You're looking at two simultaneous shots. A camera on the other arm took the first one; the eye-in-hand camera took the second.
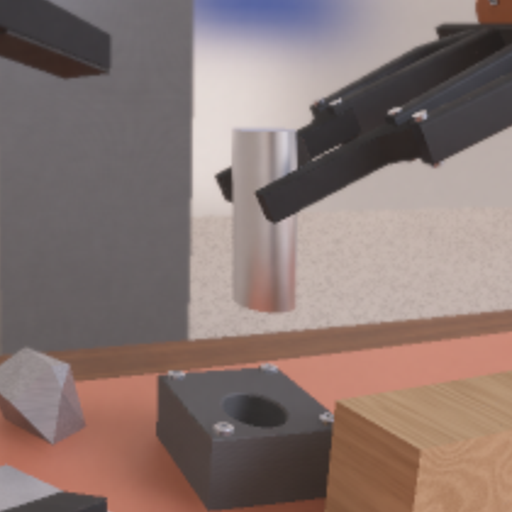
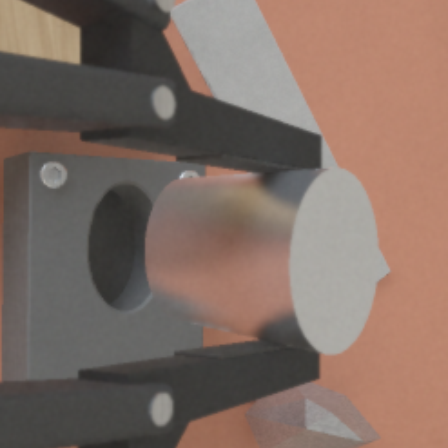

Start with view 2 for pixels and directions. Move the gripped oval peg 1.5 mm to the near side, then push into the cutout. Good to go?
Not yet. That move goes the wrong way. Shift the gripped oval peg 1.5 mm to the far side. Then guide it straight in.
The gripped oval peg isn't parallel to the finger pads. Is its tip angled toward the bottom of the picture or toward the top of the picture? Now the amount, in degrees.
Up, 2°
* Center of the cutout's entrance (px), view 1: [254, 409]
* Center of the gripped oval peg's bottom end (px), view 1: [264, 301]
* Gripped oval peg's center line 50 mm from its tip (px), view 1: [263, 149]
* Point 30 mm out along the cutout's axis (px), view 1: [258, 323]
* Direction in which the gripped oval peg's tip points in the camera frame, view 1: [0.04, 0.98, 0.21]
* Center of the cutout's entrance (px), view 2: [127, 247]
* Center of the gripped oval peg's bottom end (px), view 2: [183, 249]
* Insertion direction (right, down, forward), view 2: [-0.53, -0.02, 0.85]
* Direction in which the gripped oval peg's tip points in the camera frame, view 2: [-0.56, -0.05, 0.83]
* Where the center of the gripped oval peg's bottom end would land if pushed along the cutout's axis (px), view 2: [121, 247]
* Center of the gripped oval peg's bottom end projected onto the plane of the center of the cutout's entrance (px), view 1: [258, 408]
